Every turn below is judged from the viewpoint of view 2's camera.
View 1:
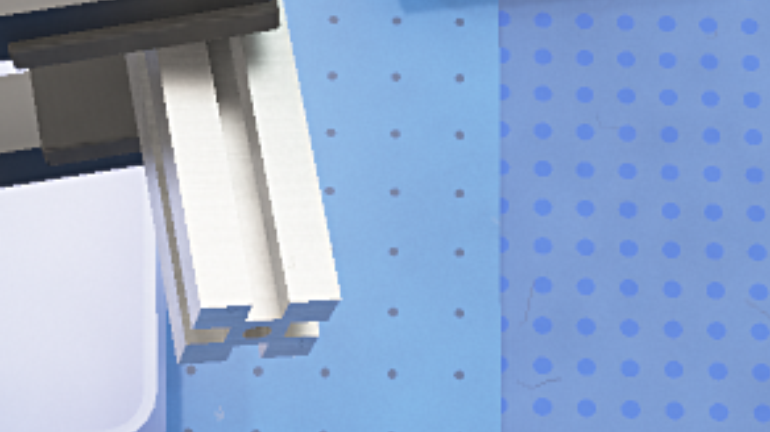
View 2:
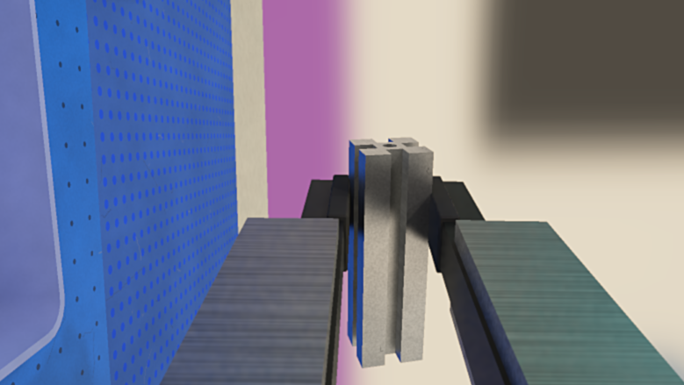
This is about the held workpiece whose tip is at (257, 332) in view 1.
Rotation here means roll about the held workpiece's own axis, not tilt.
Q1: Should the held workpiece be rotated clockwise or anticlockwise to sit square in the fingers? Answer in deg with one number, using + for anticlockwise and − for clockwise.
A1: -14
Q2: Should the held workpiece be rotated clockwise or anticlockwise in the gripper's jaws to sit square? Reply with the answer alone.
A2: clockwise
